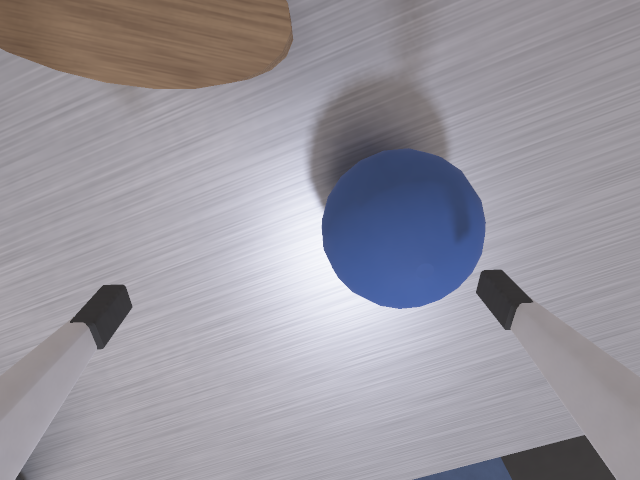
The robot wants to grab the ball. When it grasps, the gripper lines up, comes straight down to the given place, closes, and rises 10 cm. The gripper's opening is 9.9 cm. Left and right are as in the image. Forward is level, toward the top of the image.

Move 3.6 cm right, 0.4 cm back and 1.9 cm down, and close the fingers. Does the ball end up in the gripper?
No

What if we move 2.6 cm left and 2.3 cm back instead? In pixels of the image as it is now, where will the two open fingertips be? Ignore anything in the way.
(63, 358) and (383, 343)

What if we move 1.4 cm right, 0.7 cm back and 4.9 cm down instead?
(221, 237) and (451, 229)
